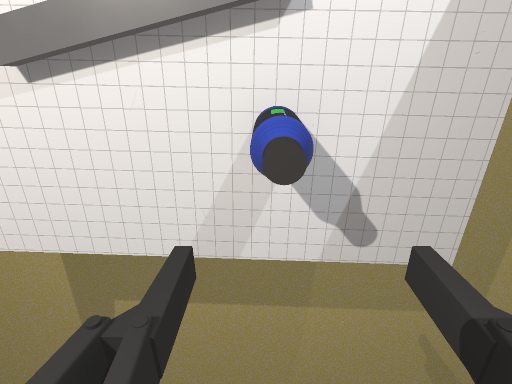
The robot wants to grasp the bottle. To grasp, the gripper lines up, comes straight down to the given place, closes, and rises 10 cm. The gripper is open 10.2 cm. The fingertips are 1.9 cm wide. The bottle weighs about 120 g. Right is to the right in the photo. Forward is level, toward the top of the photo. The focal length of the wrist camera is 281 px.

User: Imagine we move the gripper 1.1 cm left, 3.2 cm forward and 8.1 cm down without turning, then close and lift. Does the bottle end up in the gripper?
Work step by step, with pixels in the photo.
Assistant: Open fingertips: [201, 154] and [347, 153]
Their height above the table: 9.3 cm
Way in: clear.
The fingers overlap it by 2.3 cm from their tips.
Width at the pads: 3.3 cm
Once gripped, the pads press on it about 20° from head-on.
Weight: about 120 g
Center of mass: [279, 141], 0.1 cm horizontally from the middle of where it's gripped
The pads can hold that.
Answer: Yes

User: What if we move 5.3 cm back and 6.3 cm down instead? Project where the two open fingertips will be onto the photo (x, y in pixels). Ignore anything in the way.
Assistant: [219, 269] and [354, 269]

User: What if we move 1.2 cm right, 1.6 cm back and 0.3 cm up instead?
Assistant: [219, 293] and [428, 294]
